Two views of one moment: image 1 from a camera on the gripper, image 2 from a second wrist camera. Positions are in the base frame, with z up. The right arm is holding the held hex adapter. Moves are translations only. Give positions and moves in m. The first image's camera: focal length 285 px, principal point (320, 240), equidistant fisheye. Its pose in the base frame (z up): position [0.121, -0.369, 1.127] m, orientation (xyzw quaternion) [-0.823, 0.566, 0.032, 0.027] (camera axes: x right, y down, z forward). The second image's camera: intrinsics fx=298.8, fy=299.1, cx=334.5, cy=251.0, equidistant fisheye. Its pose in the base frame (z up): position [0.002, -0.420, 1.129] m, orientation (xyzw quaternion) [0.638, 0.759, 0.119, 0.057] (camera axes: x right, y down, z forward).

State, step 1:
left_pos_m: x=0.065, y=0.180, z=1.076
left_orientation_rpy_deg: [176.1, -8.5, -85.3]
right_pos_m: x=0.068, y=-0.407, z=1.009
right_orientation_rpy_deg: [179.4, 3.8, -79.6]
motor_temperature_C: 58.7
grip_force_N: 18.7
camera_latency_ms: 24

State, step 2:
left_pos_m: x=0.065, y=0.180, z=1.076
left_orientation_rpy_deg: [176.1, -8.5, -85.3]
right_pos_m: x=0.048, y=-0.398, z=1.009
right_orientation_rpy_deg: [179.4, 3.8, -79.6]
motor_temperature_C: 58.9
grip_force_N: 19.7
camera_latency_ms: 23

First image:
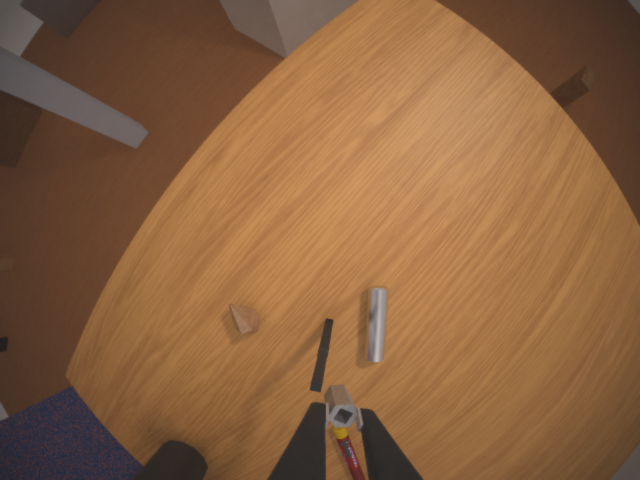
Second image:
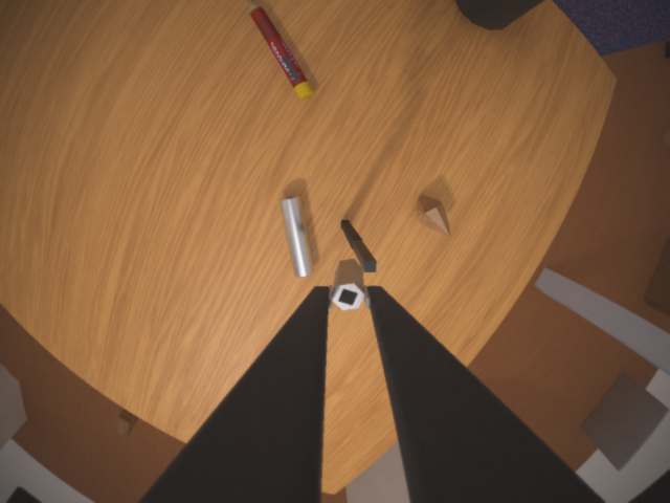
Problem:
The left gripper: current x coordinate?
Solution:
0.065 m
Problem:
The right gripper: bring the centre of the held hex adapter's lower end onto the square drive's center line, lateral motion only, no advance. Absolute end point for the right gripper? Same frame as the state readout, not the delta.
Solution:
x=0.046, y=-0.387, z=1.009
